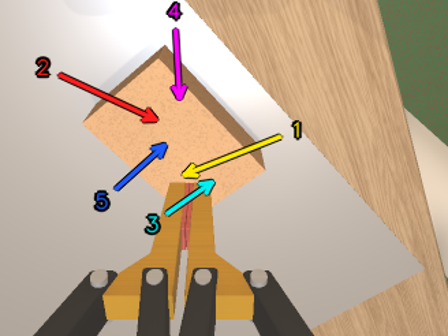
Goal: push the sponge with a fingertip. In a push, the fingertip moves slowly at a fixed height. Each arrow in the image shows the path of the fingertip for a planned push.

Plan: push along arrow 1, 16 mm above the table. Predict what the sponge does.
It slides, and turns clockwise by about 40° (seen from above).
